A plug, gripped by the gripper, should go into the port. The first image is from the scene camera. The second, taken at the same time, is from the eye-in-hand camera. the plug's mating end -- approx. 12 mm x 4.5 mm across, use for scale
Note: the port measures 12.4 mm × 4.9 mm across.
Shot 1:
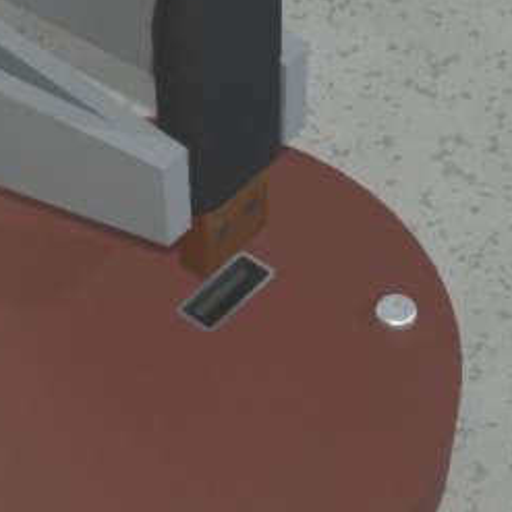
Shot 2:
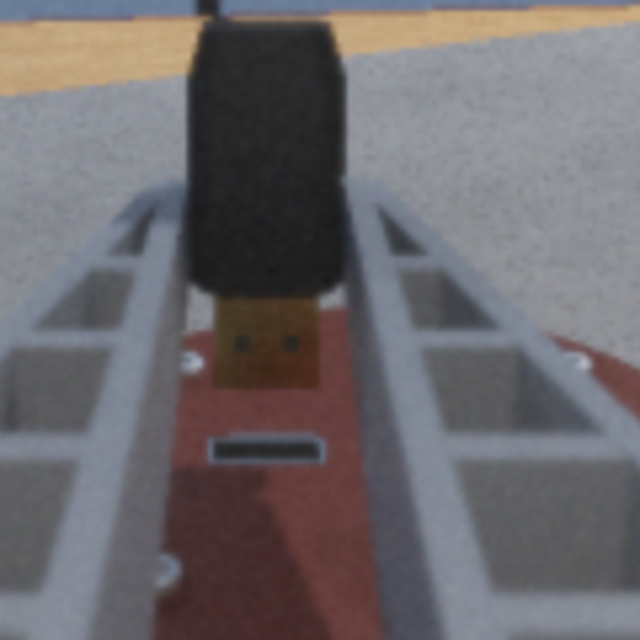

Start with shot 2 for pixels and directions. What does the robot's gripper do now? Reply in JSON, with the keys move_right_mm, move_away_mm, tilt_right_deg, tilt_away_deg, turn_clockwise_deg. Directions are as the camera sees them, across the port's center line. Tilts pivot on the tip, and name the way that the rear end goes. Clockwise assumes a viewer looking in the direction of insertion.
{"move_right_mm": -0.1, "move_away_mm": 0.1, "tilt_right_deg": 0, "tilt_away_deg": 0, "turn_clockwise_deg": 0}
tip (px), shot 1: (223, 242)
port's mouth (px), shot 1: (226, 291)
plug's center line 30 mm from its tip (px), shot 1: (218, 51)
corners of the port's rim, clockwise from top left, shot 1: (180, 310), (242, 254), (271, 273), (210, 329)
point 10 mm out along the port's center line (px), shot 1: (224, 237)
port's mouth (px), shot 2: (266, 450)
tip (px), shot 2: (266, 380)
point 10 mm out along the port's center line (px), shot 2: (266, 372)
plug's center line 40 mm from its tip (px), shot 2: (266, 44)
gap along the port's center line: 9.1 mm
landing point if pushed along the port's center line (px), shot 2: (266, 450)
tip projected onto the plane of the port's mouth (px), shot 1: (225, 291)
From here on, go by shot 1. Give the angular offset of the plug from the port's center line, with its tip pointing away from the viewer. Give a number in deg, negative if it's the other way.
0
